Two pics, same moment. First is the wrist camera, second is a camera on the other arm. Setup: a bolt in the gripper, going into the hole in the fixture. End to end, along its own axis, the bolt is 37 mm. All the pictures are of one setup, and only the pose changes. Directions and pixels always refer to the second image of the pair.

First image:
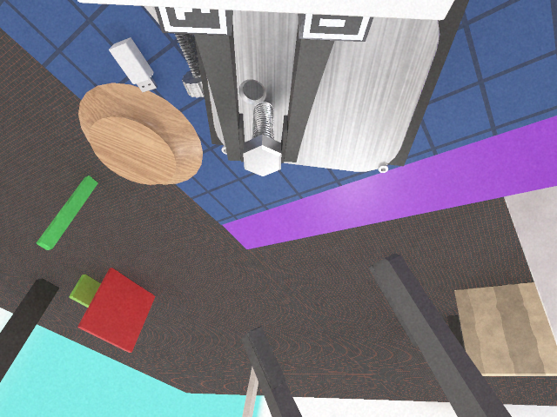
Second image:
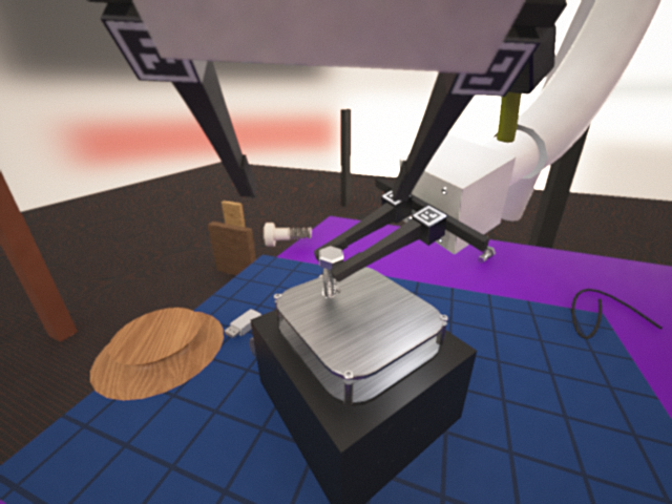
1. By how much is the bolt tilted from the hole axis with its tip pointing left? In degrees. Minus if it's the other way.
4

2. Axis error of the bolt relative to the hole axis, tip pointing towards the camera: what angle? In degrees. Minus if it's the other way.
-9
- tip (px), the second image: (328, 293)
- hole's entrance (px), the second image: (332, 290)
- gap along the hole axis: 0.003 m

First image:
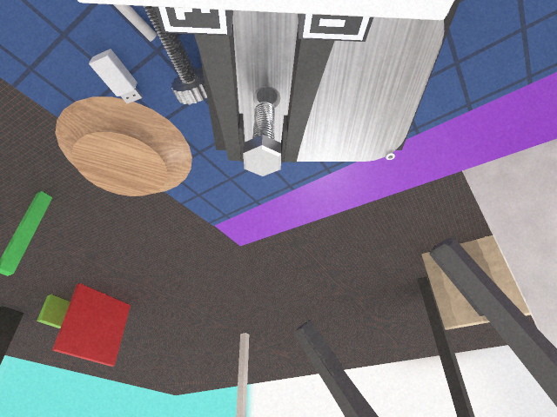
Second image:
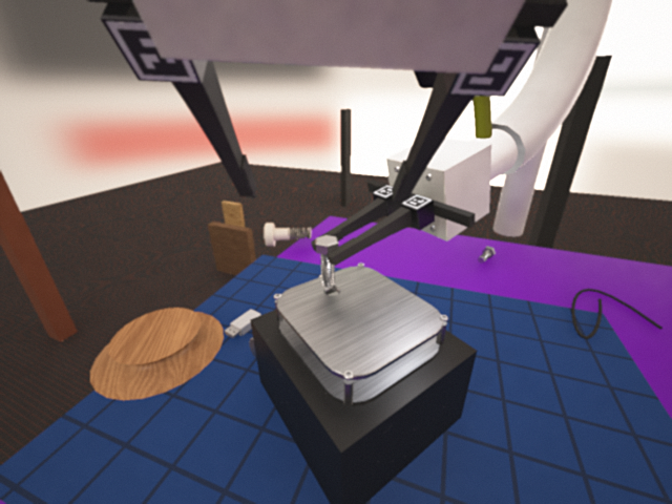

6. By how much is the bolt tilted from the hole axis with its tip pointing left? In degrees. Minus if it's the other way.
-1

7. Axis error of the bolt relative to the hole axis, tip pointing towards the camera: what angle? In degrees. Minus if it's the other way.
1
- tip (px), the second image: (328, 284)
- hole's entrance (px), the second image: (332, 290)
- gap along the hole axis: 0.006 m

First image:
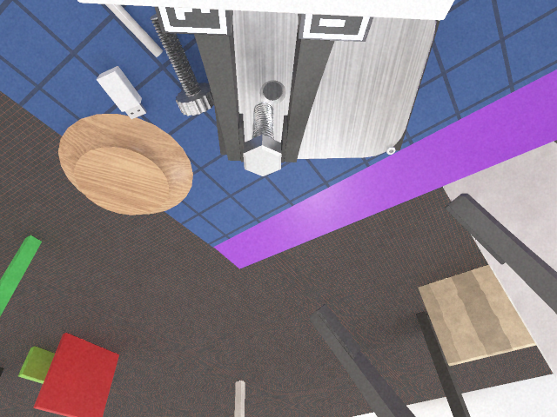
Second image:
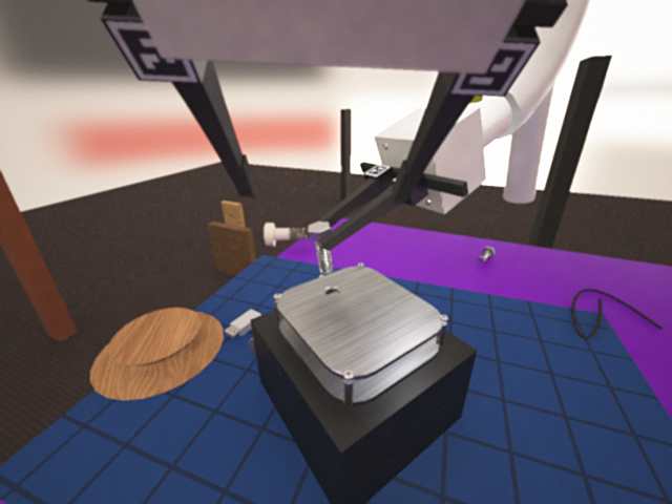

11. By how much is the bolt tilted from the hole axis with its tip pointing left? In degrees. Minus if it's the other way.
-7

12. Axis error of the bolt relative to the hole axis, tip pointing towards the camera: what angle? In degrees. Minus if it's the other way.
-2
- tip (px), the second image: (326, 270)
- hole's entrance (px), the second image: (332, 290)
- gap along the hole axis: 0.015 m

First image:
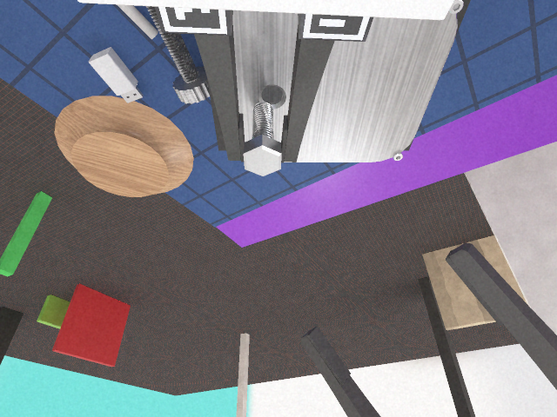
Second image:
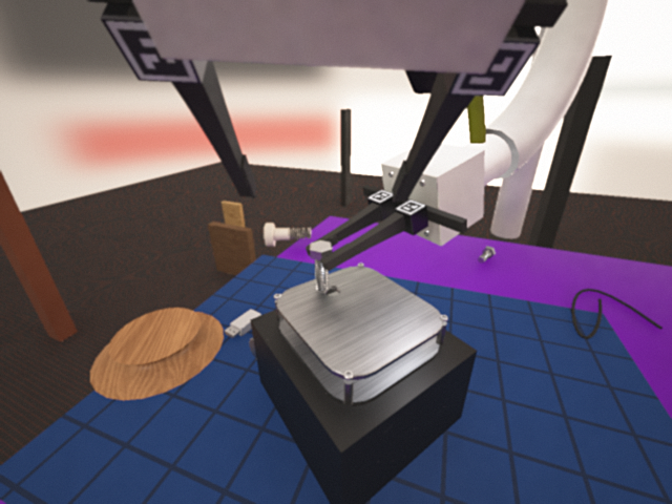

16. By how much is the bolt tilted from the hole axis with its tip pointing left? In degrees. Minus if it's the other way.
0

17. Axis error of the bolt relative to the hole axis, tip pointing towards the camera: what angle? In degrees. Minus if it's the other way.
0
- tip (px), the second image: (322, 288)
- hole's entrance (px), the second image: (332, 290)
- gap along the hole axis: 0.002 m
